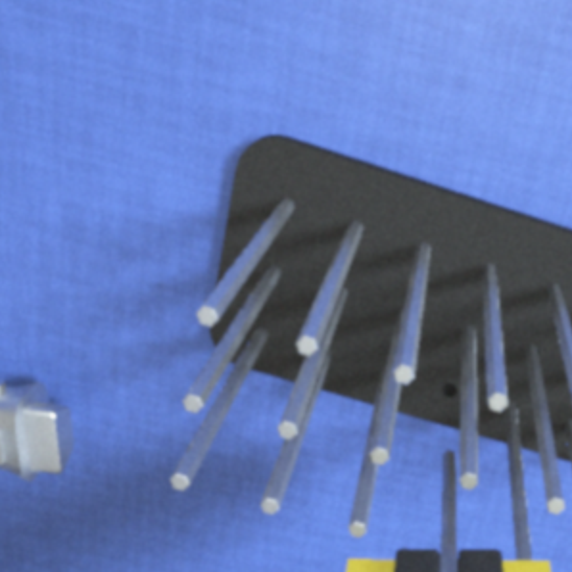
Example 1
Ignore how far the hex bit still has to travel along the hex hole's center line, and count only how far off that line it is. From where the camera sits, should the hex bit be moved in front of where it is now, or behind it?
in front

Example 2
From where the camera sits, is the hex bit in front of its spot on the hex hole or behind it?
behind
